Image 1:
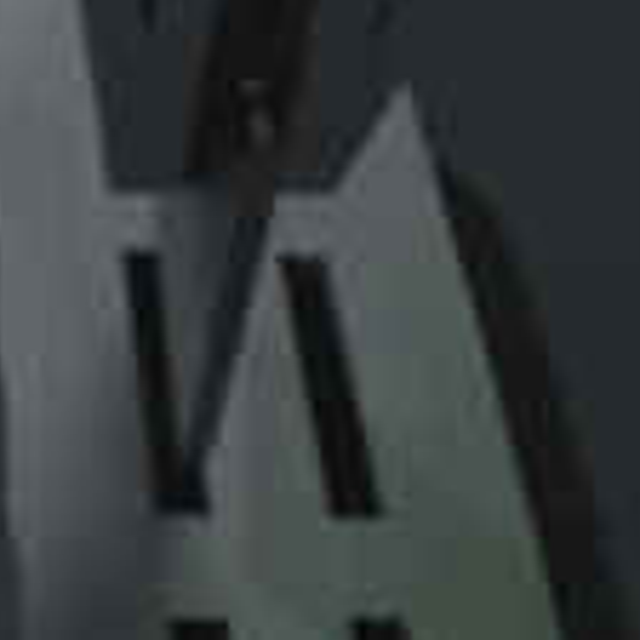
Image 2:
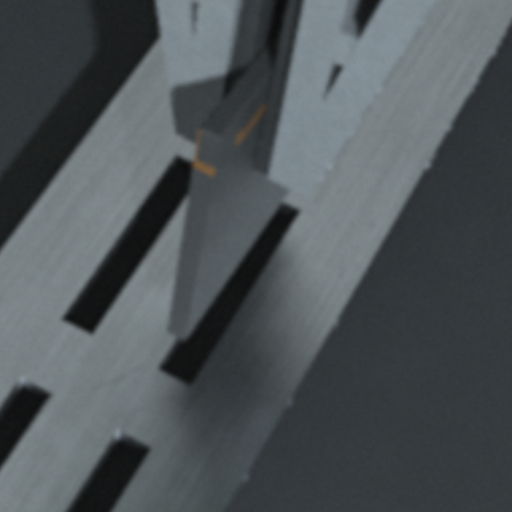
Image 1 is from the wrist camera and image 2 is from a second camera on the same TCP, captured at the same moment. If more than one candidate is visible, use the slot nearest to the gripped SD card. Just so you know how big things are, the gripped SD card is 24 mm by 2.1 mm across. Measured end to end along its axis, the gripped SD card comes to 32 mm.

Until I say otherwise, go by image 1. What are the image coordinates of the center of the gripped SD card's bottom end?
(179, 314)

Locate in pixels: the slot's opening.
(164, 375)

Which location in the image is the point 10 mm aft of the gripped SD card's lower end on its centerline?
(198, 226)

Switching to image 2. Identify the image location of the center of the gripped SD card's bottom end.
(230, 259)

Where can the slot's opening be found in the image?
(231, 287)

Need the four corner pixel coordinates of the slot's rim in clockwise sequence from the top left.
(269, 195), (301, 210), (190, 386), (157, 369)

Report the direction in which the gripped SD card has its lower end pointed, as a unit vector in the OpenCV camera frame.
[0.00, 0.61, 0.79]

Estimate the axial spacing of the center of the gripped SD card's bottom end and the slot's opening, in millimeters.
6.3

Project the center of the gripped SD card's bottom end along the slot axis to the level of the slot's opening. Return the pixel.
(229, 288)

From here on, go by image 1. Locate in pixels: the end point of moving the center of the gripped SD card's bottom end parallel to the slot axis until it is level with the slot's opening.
(165, 372)

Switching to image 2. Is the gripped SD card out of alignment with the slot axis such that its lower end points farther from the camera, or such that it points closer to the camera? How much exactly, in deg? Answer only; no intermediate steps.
5° closer

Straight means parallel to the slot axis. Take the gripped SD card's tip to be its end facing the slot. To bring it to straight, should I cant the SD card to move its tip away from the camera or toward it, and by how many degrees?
Tip away from the camera, 5°

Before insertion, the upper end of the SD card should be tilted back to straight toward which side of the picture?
Left

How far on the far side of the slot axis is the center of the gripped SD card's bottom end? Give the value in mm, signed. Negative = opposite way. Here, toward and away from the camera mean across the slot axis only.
-0.2

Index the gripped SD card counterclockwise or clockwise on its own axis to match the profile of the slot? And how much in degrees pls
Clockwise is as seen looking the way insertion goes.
0°
